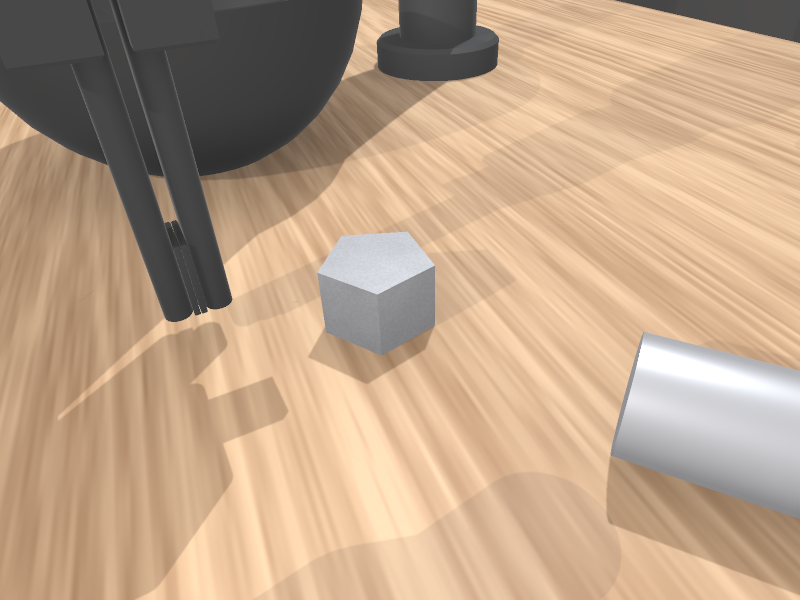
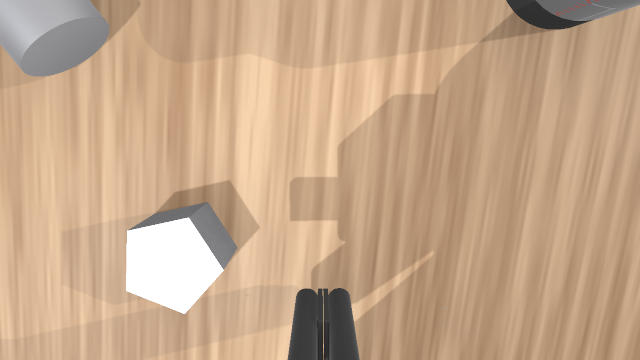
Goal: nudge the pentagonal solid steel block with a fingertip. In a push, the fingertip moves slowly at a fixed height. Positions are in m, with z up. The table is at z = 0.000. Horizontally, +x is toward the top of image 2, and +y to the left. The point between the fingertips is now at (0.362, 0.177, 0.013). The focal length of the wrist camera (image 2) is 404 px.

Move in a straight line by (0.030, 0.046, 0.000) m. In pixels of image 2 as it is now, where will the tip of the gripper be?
(196, 232)

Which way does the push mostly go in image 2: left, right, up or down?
left

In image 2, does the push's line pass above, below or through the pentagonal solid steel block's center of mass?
Above it

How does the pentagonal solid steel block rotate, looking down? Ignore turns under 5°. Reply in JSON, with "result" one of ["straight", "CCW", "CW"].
{"result": "CCW"}
